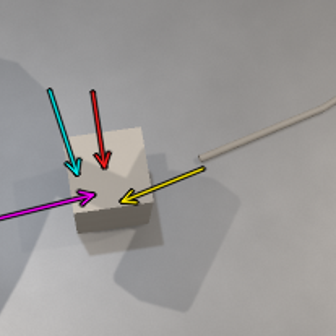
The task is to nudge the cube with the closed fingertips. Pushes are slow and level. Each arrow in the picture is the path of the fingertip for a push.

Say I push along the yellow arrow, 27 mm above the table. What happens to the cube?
It slides, and turns clockwise by about 35° (seen from above).
